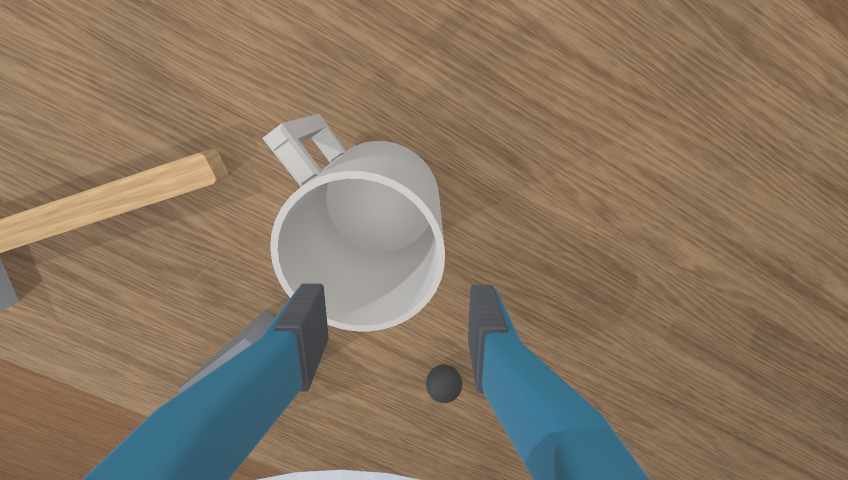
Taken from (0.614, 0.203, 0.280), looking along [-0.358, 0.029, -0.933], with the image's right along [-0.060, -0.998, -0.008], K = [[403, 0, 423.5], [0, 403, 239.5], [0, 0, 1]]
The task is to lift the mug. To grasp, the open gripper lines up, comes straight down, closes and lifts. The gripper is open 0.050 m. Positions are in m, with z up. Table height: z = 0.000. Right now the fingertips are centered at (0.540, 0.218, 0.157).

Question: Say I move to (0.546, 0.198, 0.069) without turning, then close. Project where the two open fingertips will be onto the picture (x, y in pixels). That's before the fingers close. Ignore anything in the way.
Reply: (398, 216) and (489, 216)

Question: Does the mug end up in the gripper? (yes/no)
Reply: yes

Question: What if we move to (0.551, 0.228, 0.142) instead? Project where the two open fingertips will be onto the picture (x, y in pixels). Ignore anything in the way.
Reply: (305, 266) and (437, 267)

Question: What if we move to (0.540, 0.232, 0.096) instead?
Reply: (327, 248) and (428, 248)

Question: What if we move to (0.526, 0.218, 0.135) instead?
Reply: (344, 312) and (464, 313)
